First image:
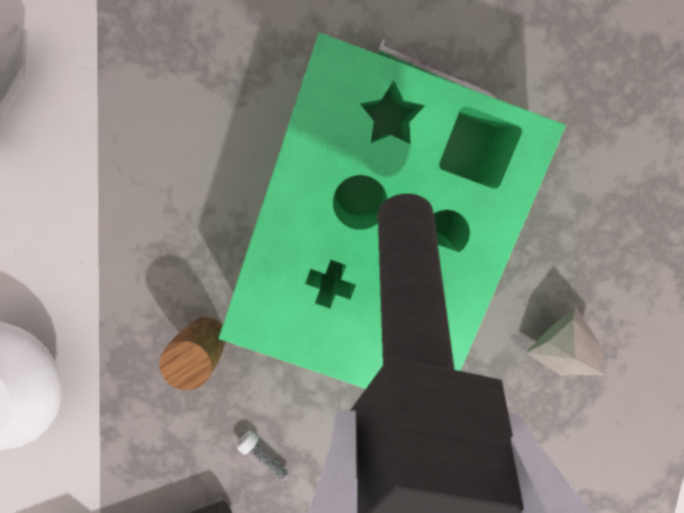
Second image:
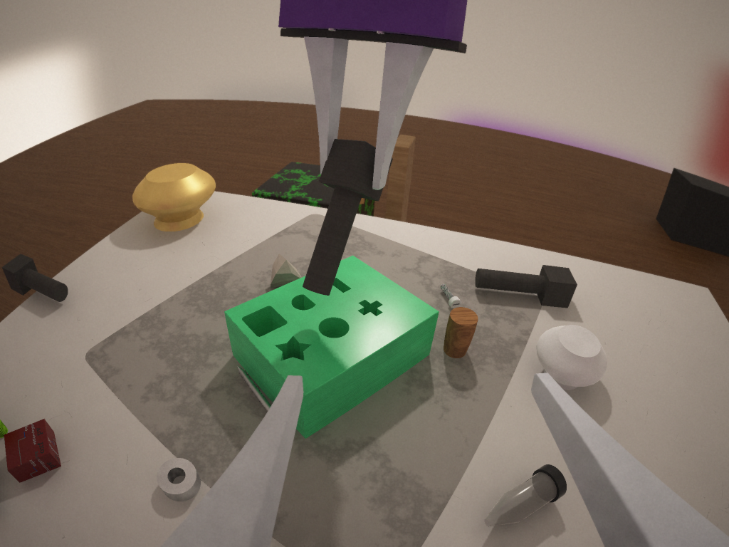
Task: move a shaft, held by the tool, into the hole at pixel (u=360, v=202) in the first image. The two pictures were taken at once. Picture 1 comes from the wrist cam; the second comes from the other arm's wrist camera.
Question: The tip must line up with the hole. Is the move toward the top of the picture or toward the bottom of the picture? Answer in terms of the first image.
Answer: Up

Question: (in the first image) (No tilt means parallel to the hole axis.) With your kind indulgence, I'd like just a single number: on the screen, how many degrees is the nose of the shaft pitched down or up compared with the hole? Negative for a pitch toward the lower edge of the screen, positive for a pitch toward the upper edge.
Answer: +34°
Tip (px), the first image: (405, 214)
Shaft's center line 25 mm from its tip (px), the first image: (409, 266)
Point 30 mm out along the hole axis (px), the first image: (361, 213)
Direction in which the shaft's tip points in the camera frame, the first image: [0.02, -0.73, 0.69]
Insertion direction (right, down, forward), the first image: [0.02, -0.21, 0.98]
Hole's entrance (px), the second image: (333, 327)
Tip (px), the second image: (315, 290)
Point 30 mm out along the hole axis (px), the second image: (334, 294)
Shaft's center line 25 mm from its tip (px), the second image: (326, 256)
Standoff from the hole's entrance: 26.2 mm
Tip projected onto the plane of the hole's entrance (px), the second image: (316, 318)
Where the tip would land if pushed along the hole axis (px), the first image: (399, 205)
